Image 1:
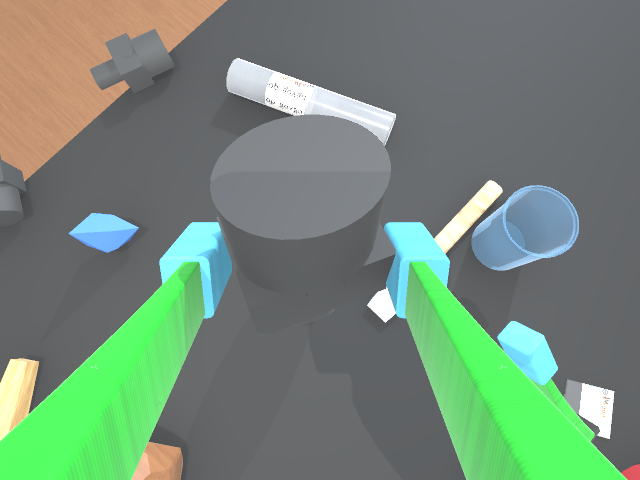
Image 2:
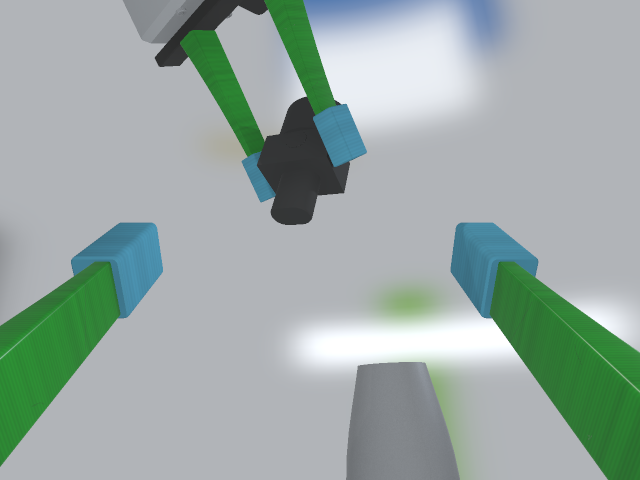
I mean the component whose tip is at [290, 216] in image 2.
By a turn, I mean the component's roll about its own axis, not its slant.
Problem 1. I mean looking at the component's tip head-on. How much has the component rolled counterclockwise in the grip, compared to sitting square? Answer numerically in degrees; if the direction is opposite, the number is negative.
-22
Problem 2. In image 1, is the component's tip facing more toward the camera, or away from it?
away
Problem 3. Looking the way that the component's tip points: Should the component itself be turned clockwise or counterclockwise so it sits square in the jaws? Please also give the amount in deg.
22° clockwise
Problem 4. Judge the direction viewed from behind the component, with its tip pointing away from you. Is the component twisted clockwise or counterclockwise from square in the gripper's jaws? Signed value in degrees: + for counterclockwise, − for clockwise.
22
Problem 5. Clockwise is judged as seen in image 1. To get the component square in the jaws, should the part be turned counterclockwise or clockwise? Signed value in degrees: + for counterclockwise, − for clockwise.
-22
